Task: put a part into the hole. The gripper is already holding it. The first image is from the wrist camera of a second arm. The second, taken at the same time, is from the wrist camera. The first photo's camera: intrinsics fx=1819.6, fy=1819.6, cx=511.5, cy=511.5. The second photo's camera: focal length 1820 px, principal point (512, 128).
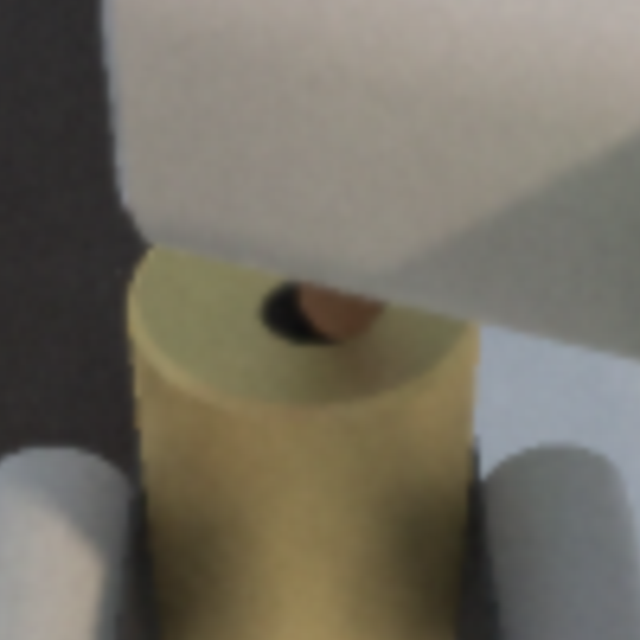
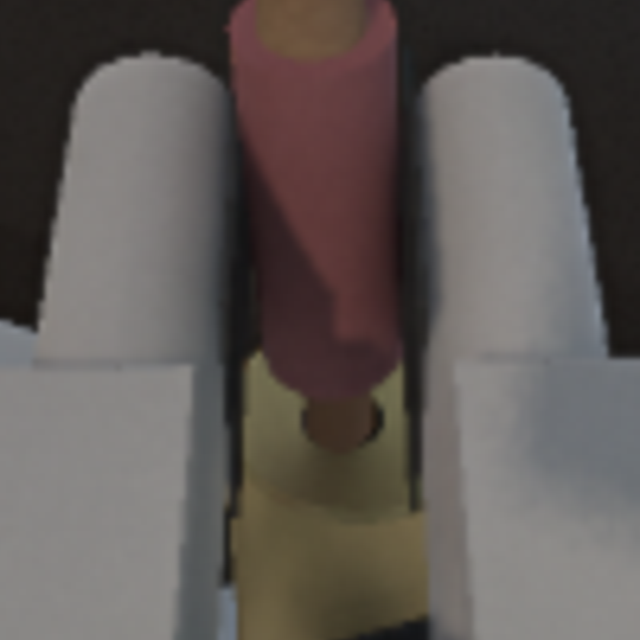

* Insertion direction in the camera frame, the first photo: [-0.07, 0.69, 0.72]
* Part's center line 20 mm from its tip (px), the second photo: (329, 279)

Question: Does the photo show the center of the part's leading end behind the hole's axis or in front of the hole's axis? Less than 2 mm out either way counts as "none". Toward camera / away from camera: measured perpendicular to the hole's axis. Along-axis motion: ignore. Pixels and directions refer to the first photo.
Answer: none

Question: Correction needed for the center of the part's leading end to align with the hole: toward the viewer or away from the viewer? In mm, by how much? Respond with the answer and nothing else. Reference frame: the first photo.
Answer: 0.9 mm away
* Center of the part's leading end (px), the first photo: (343, 317)
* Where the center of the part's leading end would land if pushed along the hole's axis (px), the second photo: (340, 437)
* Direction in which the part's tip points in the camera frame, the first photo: [-0.08, 0.66, 0.75]
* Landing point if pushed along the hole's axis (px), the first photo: (343, 320)
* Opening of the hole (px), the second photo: (342, 418)
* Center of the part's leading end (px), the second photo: (340, 435)
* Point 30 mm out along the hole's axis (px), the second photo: (340, 170)
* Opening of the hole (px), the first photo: (314, 311)

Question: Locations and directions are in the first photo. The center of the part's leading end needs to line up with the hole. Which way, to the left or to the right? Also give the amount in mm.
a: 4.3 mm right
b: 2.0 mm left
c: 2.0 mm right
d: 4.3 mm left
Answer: b

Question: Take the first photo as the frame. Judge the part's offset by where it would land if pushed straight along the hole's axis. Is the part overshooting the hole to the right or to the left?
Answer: right
